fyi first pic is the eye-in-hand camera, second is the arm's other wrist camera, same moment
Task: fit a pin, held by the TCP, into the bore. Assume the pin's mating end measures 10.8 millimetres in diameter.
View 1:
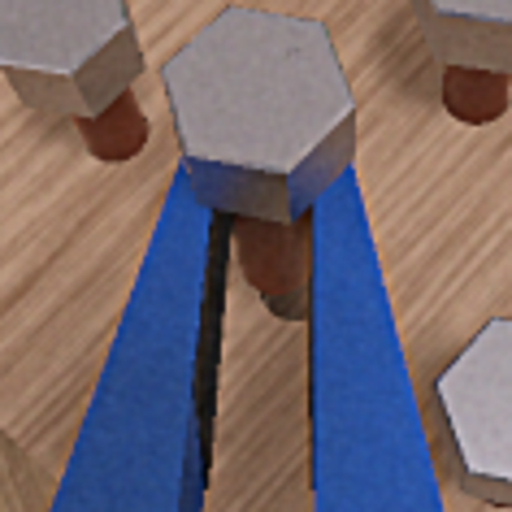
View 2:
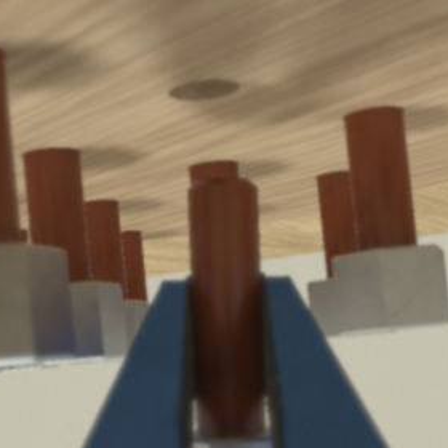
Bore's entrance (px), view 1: x=295, y=286
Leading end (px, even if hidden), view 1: x=276, y=261
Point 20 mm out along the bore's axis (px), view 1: x=282, y=240
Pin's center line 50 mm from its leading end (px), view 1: x=257, y=93
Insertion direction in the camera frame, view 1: [0.11, 0.44, 0.89]
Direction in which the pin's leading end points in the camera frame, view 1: [0.05, 0.46, 0.89]
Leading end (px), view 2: x=222, y=182
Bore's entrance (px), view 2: x=204, y=90
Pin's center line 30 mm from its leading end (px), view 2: x=229, y=379
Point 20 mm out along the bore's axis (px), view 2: x=217, y=219
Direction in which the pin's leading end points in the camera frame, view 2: [-0.04, -1.00, 0.02]
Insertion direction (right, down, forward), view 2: [-0.10, -0.99, 0.04]
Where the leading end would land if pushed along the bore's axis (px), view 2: x=212, y=87
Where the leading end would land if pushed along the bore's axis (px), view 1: x=286, y=294
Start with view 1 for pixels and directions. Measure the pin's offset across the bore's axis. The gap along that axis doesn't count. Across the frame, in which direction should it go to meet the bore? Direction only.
right
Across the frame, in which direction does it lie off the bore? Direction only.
left
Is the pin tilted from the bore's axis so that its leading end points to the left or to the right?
Left
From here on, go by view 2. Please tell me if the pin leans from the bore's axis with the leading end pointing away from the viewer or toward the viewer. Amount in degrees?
Toward, 1°
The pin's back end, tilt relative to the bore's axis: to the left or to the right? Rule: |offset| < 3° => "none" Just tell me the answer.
Left
